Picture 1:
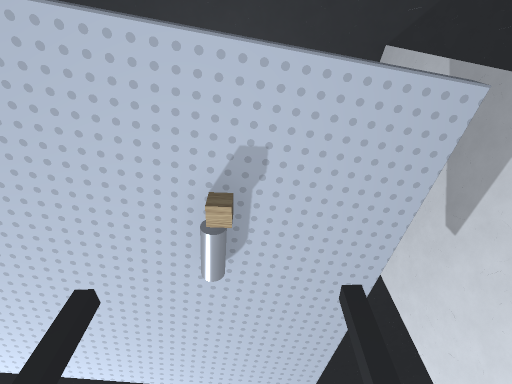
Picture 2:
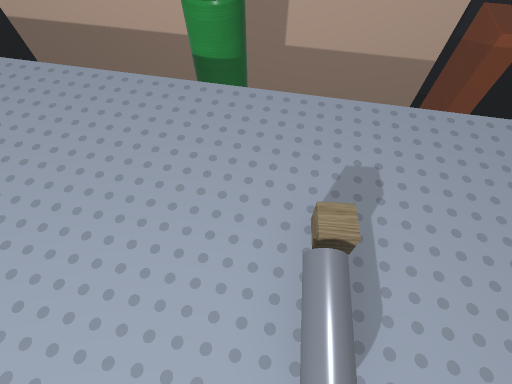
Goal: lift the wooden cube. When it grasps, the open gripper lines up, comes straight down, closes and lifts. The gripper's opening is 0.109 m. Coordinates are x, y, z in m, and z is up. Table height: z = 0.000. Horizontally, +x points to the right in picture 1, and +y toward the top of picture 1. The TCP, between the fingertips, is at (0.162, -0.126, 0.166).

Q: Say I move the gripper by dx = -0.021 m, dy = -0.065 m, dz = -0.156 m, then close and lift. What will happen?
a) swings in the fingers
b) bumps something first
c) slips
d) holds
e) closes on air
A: d
